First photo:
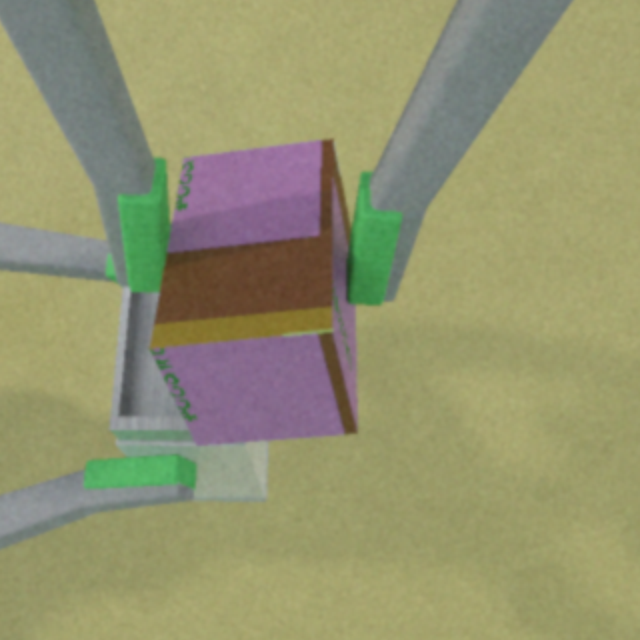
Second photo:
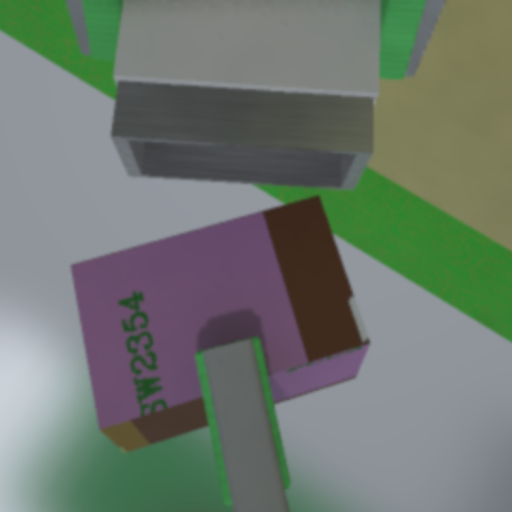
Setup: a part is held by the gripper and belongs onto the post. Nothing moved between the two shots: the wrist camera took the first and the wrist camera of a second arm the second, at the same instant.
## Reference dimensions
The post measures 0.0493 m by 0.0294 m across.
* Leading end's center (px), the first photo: [282, 338]
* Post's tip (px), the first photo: [180, 328]
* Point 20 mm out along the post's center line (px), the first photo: [166, 296]
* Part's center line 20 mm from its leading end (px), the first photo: [262, 277]
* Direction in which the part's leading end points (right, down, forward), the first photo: [0.18, 0.67, 0.72]
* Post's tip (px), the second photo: [242, 165]
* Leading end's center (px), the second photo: [203, 254]
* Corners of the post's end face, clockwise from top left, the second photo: [110, 136], [373, 152], [353, 190], [128, 176]
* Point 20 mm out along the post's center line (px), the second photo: [235, 265]
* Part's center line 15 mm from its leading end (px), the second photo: [220, 319]
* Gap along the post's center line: 0.0141 m
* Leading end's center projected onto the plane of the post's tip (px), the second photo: [208, 192]
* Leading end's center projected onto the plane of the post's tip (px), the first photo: [284, 358]
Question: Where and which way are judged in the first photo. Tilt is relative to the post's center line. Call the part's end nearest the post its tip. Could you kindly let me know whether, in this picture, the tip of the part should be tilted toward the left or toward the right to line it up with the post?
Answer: The tip should be tilted toward the left.
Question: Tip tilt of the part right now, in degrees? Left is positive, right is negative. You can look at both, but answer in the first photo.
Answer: -3°
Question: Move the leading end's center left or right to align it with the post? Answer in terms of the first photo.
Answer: Left
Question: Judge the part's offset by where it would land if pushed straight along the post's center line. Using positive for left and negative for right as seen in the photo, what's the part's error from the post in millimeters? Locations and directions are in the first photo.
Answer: -21.6 mm
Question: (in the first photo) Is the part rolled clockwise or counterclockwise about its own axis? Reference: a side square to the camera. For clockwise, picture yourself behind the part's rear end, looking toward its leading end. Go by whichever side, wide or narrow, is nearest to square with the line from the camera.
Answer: Clockwise
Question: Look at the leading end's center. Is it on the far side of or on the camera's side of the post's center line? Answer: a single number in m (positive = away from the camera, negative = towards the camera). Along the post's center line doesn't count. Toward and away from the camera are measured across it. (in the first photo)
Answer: -0.0147
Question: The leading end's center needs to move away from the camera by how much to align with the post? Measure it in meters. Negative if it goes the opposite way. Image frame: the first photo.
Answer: 0.0147
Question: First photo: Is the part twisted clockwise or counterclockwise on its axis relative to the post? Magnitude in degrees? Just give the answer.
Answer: 1 degree counterclockwise
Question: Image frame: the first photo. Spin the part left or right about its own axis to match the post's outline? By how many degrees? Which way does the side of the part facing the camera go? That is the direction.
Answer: 1 degree left
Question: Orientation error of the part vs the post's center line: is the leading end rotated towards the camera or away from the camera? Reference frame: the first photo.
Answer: Towards
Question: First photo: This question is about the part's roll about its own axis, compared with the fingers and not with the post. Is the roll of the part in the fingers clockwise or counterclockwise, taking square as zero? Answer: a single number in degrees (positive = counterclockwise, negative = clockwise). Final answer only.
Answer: -1
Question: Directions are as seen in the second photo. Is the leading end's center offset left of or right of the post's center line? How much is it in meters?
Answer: 0.0067 m left
